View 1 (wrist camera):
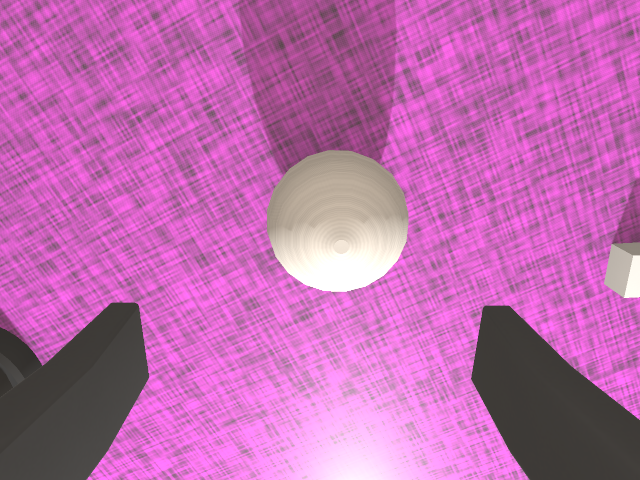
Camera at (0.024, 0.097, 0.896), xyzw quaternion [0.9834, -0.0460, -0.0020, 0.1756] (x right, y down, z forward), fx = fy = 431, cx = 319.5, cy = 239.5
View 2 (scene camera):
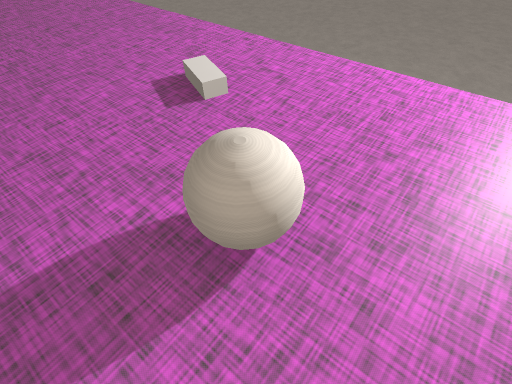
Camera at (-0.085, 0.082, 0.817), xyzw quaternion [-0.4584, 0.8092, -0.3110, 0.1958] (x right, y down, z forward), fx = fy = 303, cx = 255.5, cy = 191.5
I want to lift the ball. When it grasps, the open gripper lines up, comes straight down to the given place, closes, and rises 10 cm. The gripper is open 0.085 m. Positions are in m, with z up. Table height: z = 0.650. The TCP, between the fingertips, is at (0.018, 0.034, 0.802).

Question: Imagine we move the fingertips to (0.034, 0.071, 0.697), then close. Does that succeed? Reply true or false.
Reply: false
